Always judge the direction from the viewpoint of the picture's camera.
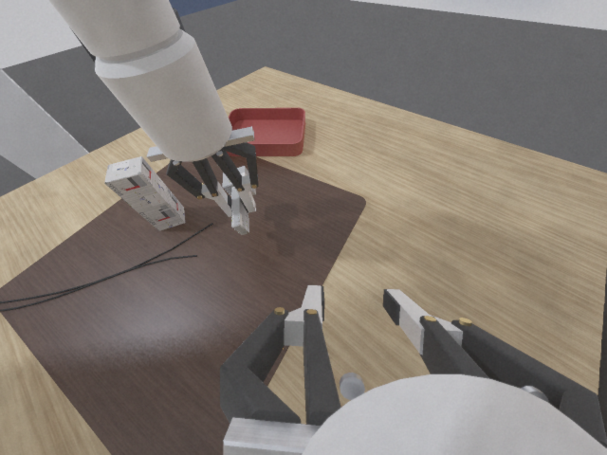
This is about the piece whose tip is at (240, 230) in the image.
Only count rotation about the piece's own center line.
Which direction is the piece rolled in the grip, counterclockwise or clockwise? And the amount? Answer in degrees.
counterclockwise, 9 deg
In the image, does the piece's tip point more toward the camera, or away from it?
toward
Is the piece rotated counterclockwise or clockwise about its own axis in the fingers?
counterclockwise
